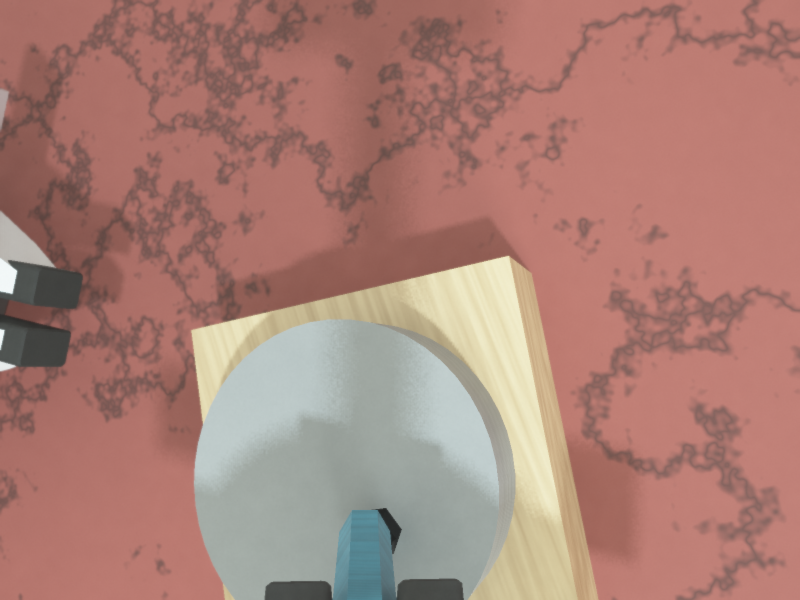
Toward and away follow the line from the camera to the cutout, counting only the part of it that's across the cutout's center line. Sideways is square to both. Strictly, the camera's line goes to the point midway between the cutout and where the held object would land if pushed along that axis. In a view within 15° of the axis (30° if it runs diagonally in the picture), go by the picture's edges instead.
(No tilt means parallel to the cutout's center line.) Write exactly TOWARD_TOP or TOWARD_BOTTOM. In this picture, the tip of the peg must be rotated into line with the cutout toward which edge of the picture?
TOWARD_BOTTOM
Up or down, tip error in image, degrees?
Up 18°
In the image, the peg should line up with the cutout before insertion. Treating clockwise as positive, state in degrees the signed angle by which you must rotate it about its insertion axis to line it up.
-12°
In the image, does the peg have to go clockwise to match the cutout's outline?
No.
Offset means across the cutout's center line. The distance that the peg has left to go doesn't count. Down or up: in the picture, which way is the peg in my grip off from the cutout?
up
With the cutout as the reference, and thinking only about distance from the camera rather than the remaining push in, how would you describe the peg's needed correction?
Closer to the camera
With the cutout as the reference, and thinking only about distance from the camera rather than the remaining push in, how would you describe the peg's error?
Further from the camera than the target
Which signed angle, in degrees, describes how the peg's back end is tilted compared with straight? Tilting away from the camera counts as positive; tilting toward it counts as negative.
-15°
